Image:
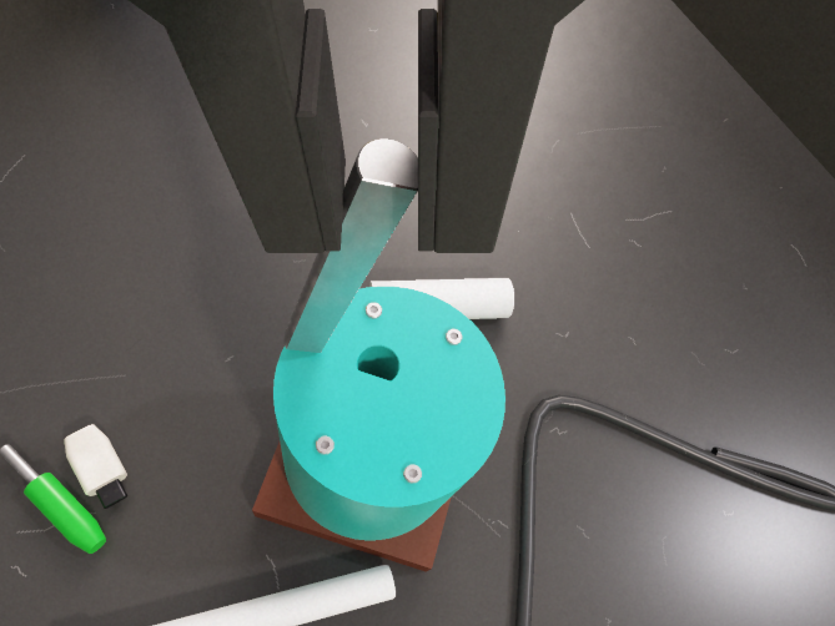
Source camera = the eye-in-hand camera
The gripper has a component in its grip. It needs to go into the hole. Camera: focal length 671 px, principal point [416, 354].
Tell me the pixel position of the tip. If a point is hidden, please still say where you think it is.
[304, 340]
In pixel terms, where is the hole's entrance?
[378, 364]
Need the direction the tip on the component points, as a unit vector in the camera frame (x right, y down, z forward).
[-0.31, 0.31, 0.90]
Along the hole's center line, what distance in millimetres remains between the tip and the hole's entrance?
2.2 mm
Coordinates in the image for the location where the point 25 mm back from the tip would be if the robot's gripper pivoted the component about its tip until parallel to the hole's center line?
[303, 297]
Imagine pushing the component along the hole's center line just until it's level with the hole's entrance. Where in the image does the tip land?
[304, 343]
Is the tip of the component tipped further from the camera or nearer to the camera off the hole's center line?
further
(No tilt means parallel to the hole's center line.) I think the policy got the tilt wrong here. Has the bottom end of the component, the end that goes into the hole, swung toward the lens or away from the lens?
away
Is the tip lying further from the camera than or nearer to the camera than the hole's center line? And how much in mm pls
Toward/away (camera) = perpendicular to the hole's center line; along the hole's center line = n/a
further, 3.8 mm
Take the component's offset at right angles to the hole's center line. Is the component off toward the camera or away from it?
away
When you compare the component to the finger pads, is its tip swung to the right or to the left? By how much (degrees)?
left, 18°
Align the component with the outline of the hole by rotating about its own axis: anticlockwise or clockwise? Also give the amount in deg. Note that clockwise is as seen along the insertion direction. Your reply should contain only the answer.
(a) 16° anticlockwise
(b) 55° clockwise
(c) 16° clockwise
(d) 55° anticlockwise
c
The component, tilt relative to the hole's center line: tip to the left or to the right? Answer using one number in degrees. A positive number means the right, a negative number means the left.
-10
